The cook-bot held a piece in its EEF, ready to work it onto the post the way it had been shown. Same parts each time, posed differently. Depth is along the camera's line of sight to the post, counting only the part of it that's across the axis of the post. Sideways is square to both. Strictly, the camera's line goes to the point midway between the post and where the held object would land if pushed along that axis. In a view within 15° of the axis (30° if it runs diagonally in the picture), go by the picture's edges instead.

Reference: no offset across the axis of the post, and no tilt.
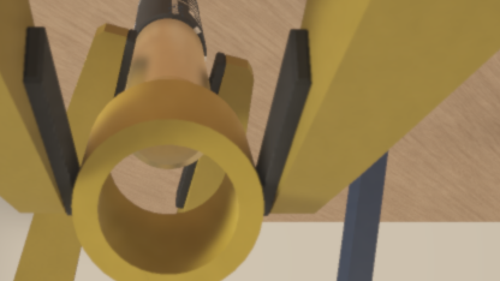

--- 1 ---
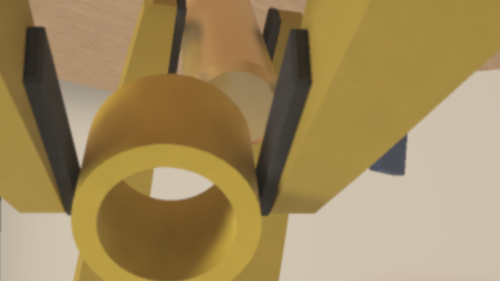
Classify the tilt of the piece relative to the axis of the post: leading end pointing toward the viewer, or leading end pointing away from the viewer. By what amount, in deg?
2° toward
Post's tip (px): (234,109)
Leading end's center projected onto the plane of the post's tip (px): (168,102)
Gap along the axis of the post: 17.5 mm

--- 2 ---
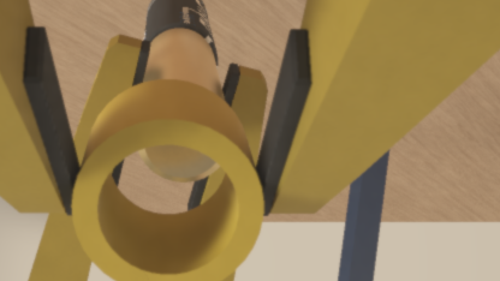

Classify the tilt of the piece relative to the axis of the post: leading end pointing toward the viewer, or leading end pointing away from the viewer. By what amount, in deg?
0°
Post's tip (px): (184,139)
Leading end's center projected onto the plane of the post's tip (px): (168,129)
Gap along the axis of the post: 15.7 mm

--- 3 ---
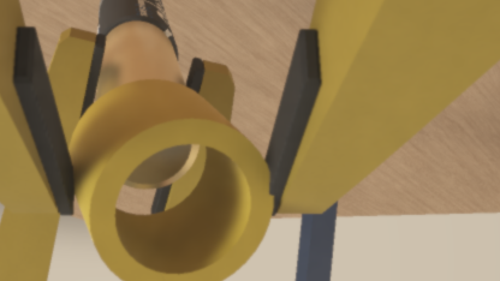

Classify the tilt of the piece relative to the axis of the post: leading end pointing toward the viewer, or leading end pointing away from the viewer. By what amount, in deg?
1° toward
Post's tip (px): (147,142)
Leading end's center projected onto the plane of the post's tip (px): (148,153)
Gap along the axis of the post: 3.1 mm

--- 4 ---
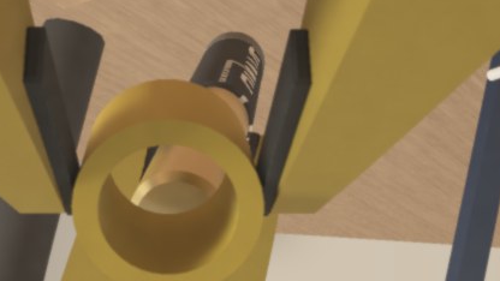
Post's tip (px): (177,221)
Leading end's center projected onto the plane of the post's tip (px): (172,150)
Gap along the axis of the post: 4.4 mm

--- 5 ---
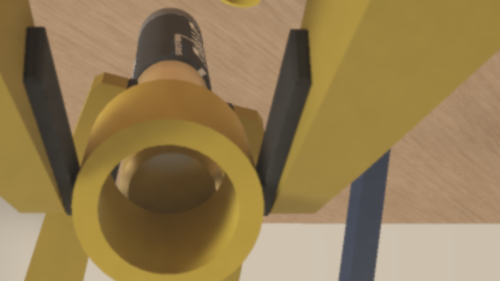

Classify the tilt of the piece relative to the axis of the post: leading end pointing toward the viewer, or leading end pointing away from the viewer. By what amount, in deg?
0°
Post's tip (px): (172,195)
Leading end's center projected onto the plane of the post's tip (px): (168,158)
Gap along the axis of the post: 0.1 mm

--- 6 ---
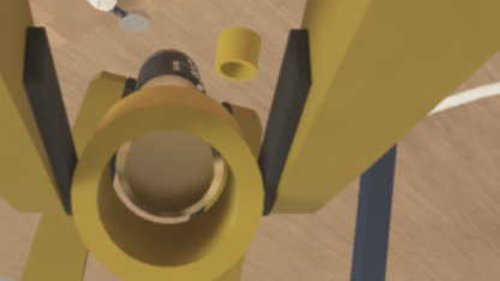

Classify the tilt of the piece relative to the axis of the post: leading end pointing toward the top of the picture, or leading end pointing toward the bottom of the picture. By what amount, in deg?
0°
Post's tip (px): (169,168)
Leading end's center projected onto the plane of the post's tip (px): (168,166)

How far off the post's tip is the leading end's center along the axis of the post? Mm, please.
Unclear from nearly end-on: about 0 to 7 mm. A look from the side would settle it.

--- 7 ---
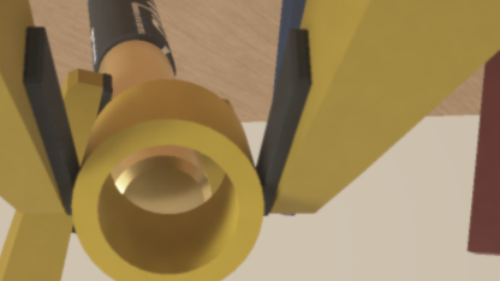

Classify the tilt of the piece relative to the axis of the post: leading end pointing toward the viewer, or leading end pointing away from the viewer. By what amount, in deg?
8° away
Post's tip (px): (162,205)
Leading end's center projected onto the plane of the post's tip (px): (165,149)
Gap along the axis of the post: 3.5 mm
